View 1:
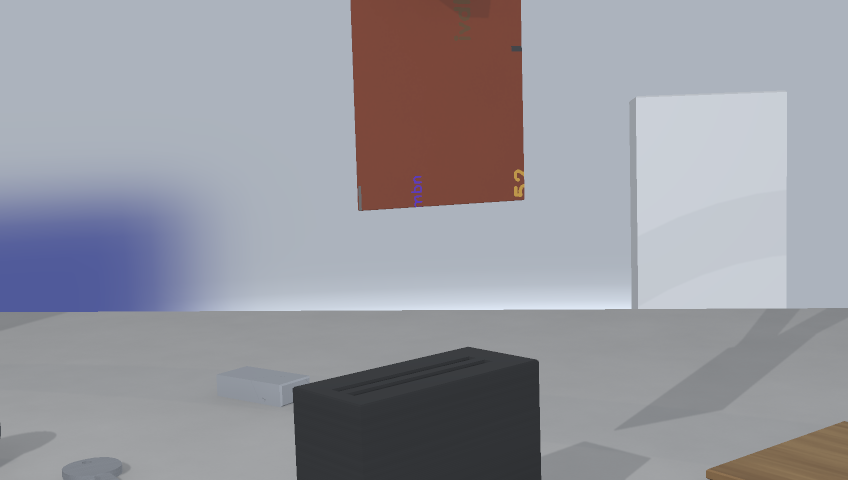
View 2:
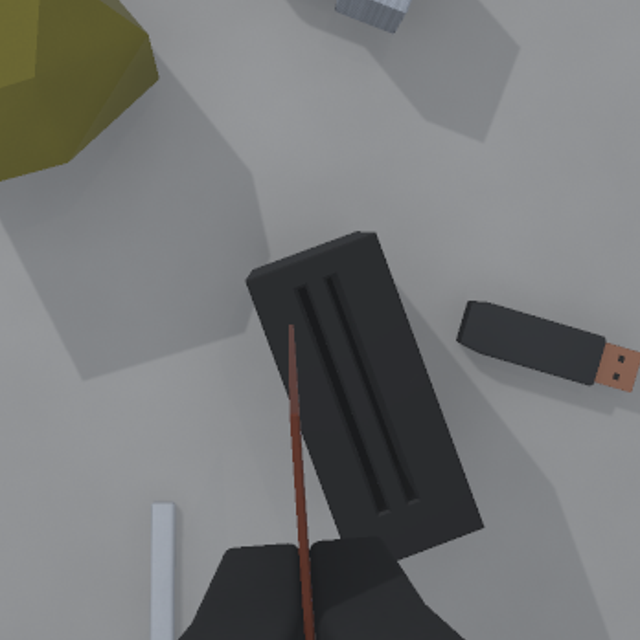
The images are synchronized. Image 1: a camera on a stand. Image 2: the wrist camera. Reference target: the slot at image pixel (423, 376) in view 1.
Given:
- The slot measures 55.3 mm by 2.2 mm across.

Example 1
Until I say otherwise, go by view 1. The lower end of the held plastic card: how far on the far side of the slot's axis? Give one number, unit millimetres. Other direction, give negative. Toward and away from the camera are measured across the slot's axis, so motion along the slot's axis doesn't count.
-8.1
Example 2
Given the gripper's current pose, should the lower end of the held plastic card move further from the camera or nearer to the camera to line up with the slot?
Further
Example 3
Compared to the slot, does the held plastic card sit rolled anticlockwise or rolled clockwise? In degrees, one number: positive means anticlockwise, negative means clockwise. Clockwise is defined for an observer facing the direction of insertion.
-16
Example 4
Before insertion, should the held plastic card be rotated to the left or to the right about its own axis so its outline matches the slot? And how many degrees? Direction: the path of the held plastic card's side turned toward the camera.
16° right
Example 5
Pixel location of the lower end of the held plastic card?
(444, 205)
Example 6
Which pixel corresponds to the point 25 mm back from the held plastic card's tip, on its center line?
(442, 118)
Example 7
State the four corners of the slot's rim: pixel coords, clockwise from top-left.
(350, 393), (484, 360), (489, 361), (355, 394)
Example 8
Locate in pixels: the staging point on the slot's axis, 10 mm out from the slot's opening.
(422, 344)
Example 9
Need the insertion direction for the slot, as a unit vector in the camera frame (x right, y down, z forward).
[0.03, 0.99, 0.10]
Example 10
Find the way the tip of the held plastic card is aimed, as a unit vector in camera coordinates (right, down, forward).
[0.03, 0.99, 0.11]
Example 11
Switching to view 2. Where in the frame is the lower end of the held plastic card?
(301, 474)
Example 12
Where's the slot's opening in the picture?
(342, 400)
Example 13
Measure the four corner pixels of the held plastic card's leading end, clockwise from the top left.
(289, 332), (294, 331), (313, 616), (308, 617)
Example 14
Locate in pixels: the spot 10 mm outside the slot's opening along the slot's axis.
(345, 408)
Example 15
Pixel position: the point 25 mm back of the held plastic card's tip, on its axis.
(303, 514)
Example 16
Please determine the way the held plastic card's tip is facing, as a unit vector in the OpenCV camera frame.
[-0.03, 0.00, 1.00]
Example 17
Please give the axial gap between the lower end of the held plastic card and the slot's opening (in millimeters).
52.6
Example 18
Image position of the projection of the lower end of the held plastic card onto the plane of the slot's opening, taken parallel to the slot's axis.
(297, 418)
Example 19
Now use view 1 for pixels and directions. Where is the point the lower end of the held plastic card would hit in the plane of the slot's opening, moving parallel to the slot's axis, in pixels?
(450, 382)
